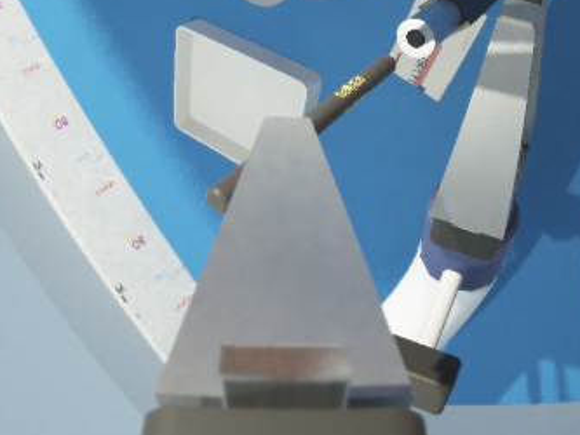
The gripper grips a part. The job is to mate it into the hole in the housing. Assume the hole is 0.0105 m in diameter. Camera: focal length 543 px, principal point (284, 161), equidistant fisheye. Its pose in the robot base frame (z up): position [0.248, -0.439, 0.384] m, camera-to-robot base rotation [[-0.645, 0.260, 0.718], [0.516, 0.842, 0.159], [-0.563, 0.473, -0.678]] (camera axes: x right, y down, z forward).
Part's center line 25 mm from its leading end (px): (378, 71)
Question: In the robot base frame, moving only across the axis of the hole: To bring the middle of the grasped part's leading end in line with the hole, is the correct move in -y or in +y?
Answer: -y
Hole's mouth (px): (415, 38)
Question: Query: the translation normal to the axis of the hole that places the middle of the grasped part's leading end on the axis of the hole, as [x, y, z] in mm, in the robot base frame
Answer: [-3.7, -1.9, 0.0]
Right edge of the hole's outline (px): (425, 41)
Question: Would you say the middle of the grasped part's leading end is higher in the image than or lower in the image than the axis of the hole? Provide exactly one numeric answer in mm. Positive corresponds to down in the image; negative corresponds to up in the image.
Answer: 3.8
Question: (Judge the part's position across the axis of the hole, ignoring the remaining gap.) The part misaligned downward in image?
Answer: Yes
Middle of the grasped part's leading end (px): (400, 53)
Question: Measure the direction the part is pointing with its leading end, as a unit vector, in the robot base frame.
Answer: [0.00, 0.00, -1.00]
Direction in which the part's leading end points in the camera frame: [0.56, -0.47, 0.68]
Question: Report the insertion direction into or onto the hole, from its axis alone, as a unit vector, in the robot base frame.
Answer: [0.00, 0.00, -1.00]
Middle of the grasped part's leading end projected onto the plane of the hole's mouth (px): (411, 44)
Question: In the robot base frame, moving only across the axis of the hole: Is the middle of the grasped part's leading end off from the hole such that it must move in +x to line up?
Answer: No
